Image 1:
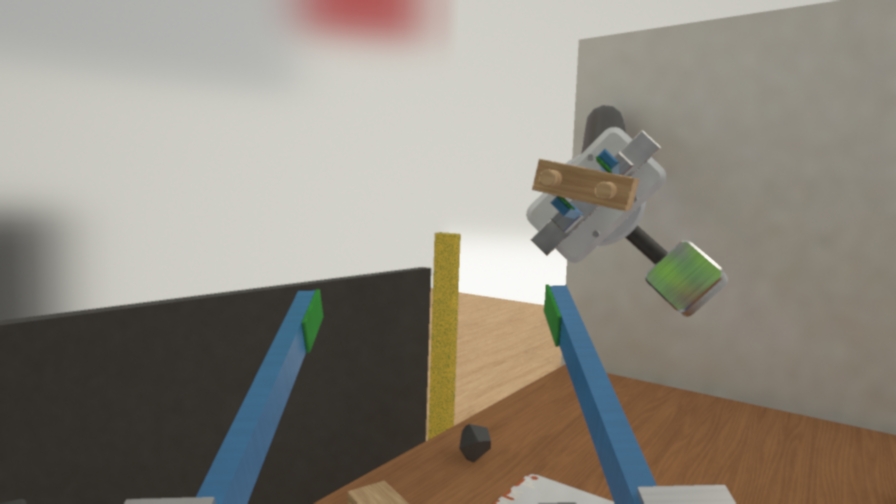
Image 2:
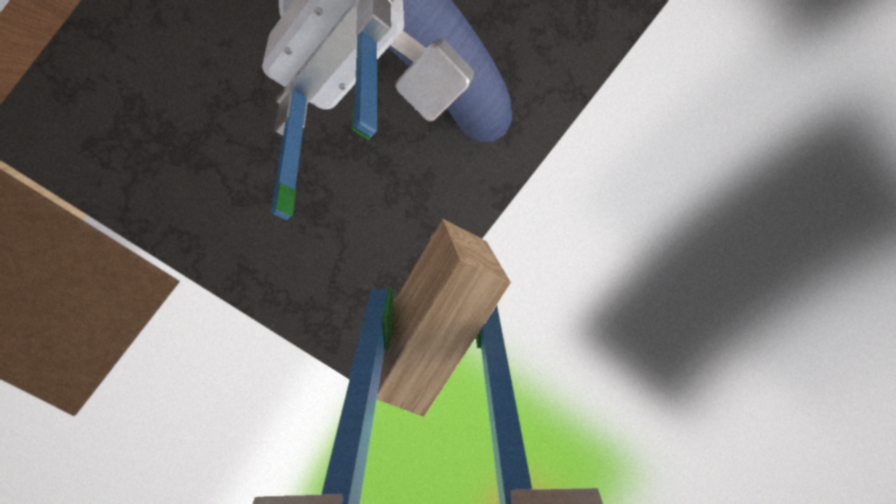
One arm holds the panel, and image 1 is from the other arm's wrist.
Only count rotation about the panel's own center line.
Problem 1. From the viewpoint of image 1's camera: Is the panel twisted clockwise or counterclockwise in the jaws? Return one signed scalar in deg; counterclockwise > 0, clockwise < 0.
+31.2
